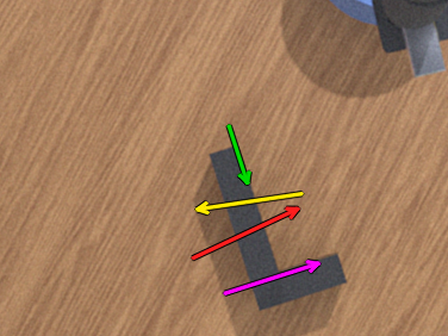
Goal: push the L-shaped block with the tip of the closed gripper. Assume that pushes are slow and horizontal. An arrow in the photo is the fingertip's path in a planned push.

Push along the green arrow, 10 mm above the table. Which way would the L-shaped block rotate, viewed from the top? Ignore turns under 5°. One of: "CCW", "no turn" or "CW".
no turn
